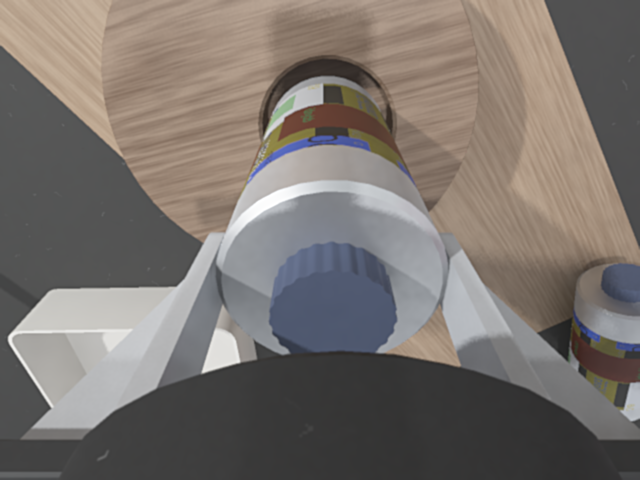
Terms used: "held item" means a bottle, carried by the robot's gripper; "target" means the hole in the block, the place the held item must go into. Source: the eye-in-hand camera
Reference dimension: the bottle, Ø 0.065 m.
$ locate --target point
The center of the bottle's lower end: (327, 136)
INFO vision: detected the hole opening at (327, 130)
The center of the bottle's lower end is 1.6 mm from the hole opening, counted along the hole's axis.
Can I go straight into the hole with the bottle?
Yes. It's lined up and straight, so slide it straight in.
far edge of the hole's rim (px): (328, 189)
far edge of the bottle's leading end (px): (327, 185)
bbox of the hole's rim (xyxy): [262, 59, 393, 189]
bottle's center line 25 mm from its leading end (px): (327, 152)
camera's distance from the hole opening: 22.8 cm
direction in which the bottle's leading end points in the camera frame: [-0.01, -0.54, 0.84]
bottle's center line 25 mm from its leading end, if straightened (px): (327, 152)
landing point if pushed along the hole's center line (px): (327, 135)
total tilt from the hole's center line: 0 degrees
